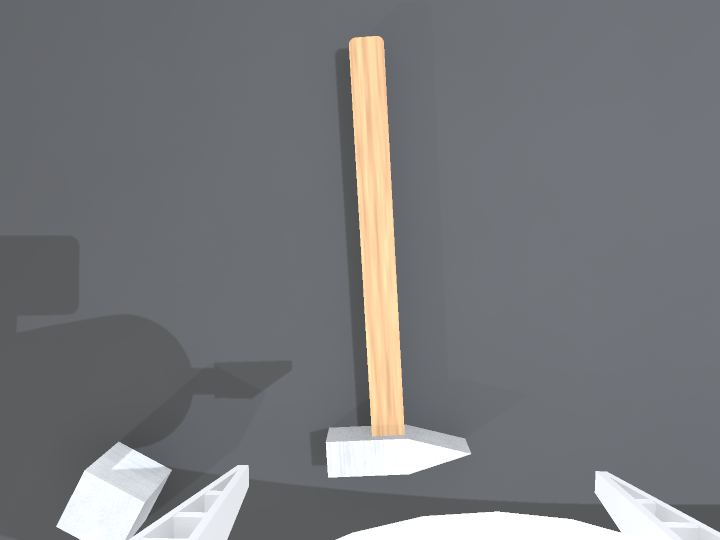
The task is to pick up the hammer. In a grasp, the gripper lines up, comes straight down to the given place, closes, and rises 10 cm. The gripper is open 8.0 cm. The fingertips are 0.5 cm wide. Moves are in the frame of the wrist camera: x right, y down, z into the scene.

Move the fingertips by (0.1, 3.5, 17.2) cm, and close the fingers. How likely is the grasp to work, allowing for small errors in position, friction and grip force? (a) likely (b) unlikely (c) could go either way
a

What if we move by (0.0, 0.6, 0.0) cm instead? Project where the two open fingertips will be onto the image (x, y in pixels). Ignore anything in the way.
(248, 501) and (595, 508)

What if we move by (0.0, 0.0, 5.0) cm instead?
(281, 415) and (525, 419)

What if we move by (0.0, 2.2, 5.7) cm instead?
(284, 474) and (519, 478)

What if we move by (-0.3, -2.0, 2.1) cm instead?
(254, 372) and (548, 376)

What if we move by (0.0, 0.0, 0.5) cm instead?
(253, 467) and (585, 473)

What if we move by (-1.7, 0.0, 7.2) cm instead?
(245, 398) and (460, 401)
